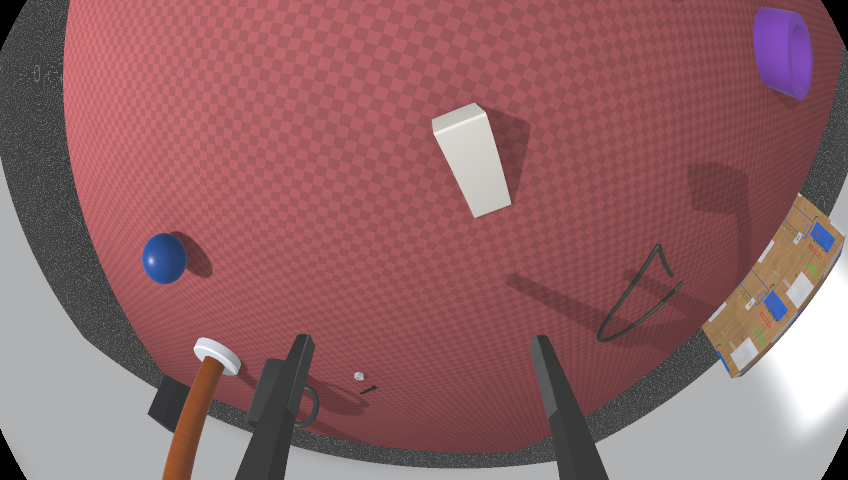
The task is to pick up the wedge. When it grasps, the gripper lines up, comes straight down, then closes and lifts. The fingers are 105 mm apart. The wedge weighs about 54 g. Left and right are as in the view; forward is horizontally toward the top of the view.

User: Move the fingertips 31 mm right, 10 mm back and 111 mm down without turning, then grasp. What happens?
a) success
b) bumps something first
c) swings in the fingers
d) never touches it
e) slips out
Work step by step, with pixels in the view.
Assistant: Open fingertips: (394, 229) and (526, 230)
Their height above the table: 17 mm
Way in: clear.
Between the pads: nothing. They close 13 mm short of it.
Answer: d

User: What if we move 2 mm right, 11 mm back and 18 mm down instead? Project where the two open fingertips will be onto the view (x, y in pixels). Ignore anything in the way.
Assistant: (329, 325) and (522, 325)

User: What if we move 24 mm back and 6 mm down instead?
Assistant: (327, 355) and (517, 356)

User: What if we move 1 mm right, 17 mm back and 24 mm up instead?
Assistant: (314, 400) and (535, 400)

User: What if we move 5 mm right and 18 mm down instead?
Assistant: (329, 312) and (531, 312)

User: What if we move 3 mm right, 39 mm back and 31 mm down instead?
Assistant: (345, 335) and (508, 336)

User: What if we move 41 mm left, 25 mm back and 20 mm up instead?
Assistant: (251, 385) and (446, 404)

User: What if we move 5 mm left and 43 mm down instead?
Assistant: (324, 279) and (505, 280)

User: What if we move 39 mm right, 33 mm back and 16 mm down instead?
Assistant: (399, 352) and (567, 344)
